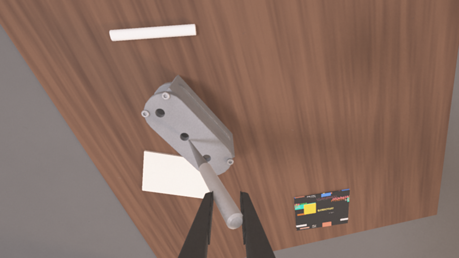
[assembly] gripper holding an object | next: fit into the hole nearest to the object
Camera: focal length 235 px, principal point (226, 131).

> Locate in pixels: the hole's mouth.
(184, 136)
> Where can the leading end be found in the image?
(188, 140)
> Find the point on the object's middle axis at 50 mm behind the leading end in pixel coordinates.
(206, 171)
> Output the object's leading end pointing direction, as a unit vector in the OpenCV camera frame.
[-0.34, -0.30, 0.89]
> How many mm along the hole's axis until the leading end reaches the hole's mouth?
1.3 mm
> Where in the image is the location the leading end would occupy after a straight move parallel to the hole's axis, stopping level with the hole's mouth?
(189, 139)
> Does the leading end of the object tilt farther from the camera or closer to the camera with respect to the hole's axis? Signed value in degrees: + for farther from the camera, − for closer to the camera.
12
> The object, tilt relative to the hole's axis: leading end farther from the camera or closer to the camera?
Farther
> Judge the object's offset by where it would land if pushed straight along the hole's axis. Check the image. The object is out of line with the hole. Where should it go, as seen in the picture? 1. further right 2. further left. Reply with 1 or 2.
2
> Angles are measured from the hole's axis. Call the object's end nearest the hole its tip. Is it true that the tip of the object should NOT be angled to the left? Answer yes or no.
yes
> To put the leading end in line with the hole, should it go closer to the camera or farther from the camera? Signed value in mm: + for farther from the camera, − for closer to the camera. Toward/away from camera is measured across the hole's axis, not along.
-1.2
